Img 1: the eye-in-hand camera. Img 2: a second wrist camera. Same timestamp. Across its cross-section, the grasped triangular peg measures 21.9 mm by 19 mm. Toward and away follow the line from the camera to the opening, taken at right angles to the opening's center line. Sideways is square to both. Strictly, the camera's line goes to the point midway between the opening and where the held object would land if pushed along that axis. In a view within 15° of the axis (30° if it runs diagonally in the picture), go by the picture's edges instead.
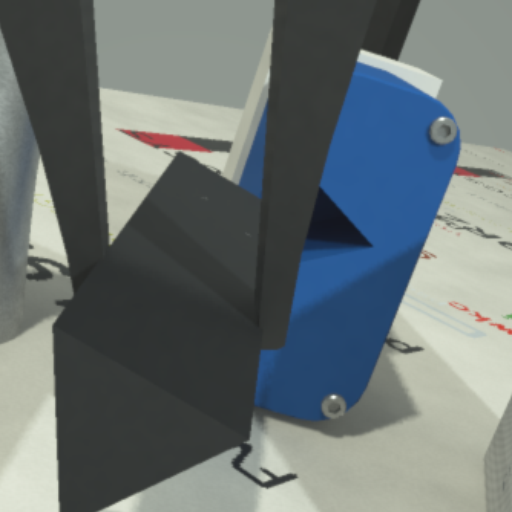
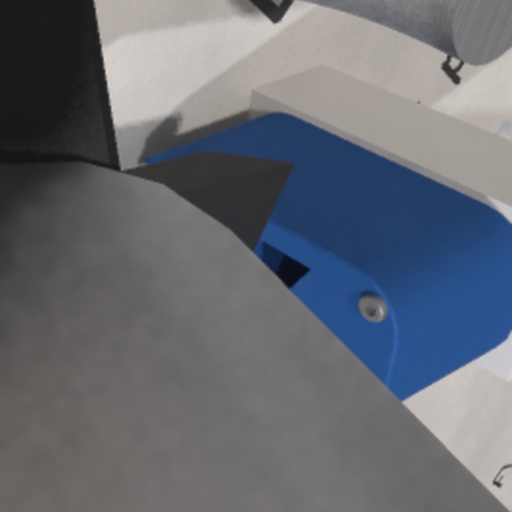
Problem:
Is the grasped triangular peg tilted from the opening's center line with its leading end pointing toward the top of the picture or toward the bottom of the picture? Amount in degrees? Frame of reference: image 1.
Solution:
Down, 1 degree
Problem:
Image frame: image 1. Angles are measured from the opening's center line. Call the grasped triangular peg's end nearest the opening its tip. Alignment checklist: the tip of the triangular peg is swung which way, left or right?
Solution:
right
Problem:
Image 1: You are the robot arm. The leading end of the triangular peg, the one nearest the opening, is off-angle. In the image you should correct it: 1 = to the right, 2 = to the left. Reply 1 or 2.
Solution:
2
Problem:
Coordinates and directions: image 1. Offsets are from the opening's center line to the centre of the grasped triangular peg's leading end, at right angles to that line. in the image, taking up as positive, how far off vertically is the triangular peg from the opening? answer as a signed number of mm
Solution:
+6 mm
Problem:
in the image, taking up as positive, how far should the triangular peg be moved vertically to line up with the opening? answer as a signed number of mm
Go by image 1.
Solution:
-6 mm
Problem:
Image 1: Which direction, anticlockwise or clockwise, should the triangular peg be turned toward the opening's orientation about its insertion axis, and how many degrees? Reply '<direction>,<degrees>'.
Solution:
clockwise,18
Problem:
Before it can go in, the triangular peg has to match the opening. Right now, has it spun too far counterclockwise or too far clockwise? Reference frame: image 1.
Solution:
counterclockwise
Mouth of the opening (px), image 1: (312, 227)
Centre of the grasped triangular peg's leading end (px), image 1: (211, 207)
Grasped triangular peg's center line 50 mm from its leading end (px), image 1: (182, 279)
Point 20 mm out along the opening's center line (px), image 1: (324, 255)
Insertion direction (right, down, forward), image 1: [0.00, -0.30, 0.95]
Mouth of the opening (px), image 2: (262, 269)
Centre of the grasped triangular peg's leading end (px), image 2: (251, 188)
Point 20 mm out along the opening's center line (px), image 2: (190, 301)
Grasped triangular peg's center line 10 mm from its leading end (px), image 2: (214, 197)
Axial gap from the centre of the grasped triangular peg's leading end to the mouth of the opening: 6 mm
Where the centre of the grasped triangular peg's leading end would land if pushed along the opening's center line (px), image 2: (271, 180)
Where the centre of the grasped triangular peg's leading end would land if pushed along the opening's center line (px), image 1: (211, 200)
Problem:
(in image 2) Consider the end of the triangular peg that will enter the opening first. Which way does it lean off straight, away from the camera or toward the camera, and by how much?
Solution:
Away from the camera, 4°
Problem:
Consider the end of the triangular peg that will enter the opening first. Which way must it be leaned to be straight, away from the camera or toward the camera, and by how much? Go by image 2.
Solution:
Toward the camera, 4°
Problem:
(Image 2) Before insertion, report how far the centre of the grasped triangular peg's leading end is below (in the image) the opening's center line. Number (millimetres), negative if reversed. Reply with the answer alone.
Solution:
-16
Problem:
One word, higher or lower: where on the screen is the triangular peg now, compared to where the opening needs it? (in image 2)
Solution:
higher
